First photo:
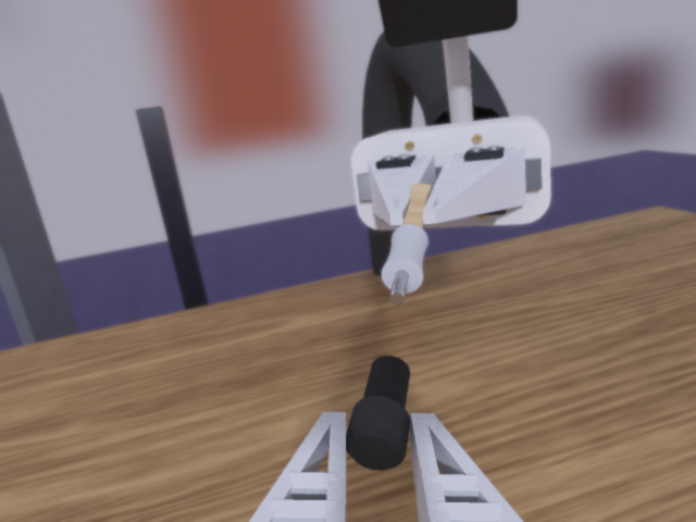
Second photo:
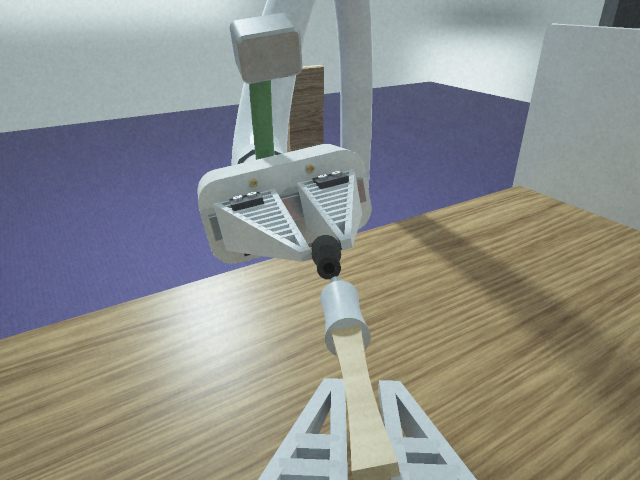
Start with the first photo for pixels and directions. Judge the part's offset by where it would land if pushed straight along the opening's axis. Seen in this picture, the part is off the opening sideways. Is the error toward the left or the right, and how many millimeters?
Toward the left, 2 mm
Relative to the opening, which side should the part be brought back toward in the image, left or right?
Right
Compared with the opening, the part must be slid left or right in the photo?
Right
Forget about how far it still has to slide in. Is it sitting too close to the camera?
Yes
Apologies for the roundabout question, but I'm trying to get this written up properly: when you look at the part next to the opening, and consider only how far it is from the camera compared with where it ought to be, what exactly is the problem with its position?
It's too close to the camera
